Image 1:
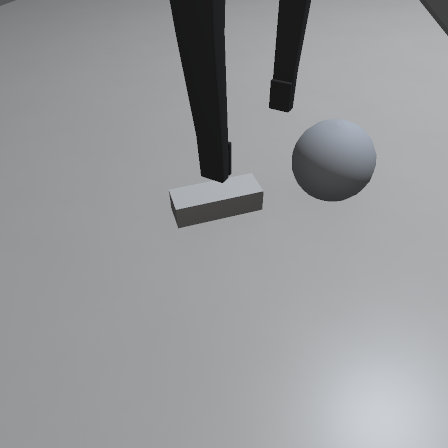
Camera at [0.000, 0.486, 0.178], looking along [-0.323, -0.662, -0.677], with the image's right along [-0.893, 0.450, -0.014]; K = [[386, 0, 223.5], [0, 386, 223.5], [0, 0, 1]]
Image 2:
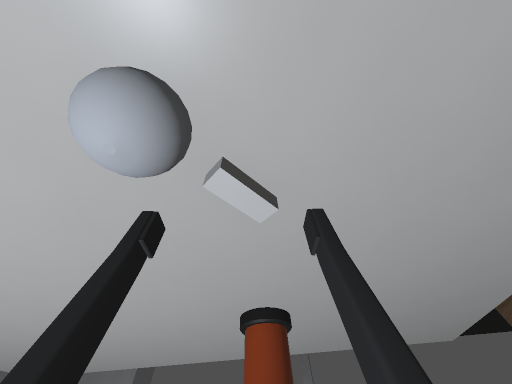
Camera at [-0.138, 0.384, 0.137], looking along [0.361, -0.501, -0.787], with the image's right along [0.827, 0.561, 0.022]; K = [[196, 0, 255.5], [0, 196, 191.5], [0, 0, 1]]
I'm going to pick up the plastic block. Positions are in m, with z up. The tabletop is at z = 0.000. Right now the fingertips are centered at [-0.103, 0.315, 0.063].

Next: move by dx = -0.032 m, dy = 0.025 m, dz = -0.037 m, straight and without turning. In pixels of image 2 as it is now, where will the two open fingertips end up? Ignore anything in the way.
[143, 124] and [279, 123]

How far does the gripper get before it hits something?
About 0.019 m

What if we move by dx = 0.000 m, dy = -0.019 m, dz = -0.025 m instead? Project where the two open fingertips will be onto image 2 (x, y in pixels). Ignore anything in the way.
[166, 210] and [277, 208]

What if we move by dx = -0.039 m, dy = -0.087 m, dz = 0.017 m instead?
[43, 299] and [168, 296]

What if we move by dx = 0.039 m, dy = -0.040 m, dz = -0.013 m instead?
[202, 258] and [302, 256]

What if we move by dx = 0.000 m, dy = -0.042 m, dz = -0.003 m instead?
[143, 254] and [260, 252]

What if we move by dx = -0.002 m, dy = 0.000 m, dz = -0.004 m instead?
[160, 213] and [299, 210]

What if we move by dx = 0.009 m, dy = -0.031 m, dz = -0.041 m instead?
[179, 209] and [275, 208]

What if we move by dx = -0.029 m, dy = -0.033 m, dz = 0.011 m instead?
[77, 251] and [224, 249]

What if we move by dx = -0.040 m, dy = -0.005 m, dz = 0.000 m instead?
[75, 194] and [236, 192]
